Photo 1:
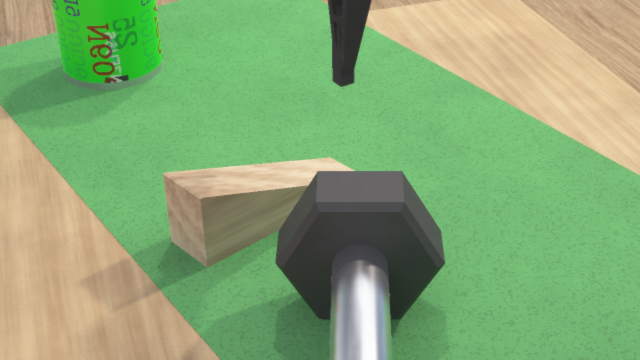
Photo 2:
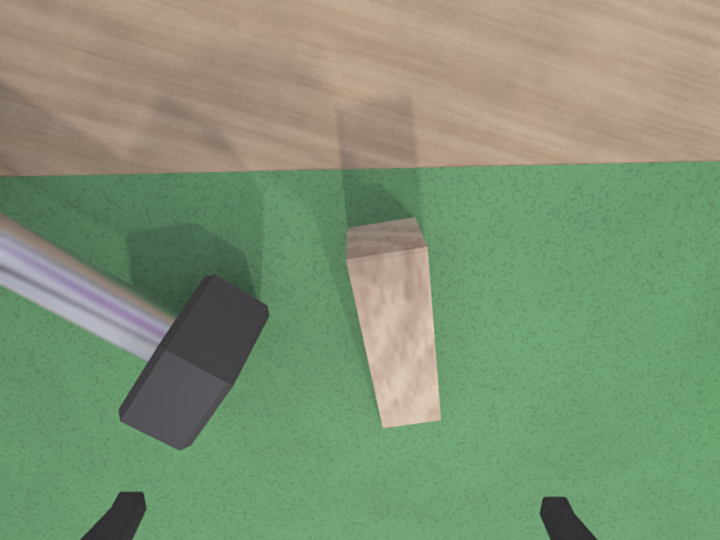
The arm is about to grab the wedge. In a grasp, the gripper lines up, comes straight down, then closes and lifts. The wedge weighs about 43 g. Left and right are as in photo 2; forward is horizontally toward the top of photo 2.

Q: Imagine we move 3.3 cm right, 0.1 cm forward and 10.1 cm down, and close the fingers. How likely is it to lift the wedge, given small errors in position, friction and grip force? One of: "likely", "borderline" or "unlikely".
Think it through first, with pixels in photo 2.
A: Open fingertips: (304, 322) and (537, 326)
Their height above the table: 1.1 cm
Way in: clear.
The fingers overlap it by 1.6 cm from their tips.
Width at the pads: 3.2 cm
Once gripped, the pads press on it about 15° from head-on.
Weight: about 43 g
Center of mass: (395, 313), 0.7 cm horizontally from the middle of where it's gripped
The pads can hold that.
Answer: likely
